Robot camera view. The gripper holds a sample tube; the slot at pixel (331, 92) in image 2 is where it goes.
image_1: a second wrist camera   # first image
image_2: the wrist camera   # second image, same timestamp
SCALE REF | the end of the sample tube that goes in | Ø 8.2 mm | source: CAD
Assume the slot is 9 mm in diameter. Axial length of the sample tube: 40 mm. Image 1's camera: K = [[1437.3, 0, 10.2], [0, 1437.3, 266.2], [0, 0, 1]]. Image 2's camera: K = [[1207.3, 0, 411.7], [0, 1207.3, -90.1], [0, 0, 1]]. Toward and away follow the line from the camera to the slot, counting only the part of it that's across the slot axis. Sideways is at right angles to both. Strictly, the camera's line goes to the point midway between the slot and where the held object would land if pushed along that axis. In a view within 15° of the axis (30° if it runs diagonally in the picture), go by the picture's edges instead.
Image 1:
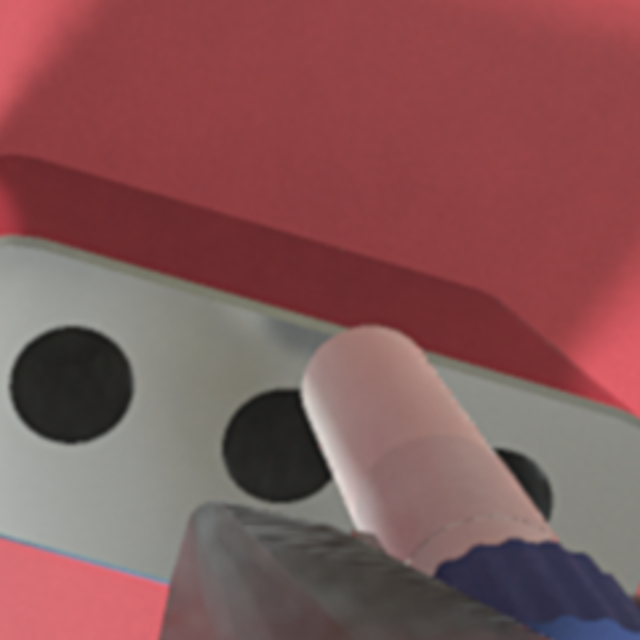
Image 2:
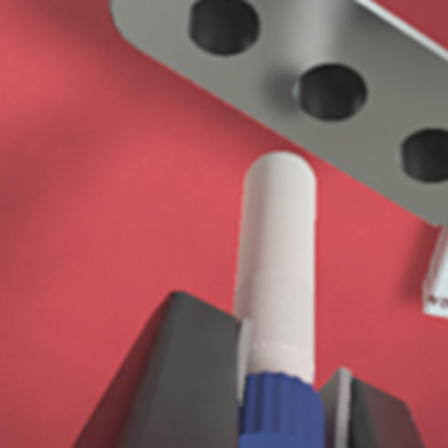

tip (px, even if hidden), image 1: (363, 381)
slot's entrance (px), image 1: (283, 446)
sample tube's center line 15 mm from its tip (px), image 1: (415, 473)
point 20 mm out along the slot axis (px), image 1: (345, 573)
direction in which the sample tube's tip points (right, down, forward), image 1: [0.05, -0.26, 0.96]
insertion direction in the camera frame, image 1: [0.00, -0.25, 0.97]
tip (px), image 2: (280, 176)
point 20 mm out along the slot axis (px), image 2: (324, 201)
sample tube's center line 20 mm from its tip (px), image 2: (274, 302)
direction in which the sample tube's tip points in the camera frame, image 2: [-0.07, -0.46, 0.89]
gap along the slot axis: 0.8 cm
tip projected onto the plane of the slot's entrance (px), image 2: (285, 133)
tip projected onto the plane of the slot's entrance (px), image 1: (335, 342)

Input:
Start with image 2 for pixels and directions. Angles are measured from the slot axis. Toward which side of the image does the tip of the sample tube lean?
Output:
Left

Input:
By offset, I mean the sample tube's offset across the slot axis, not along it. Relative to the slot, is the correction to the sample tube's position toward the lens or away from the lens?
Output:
Toward the lens
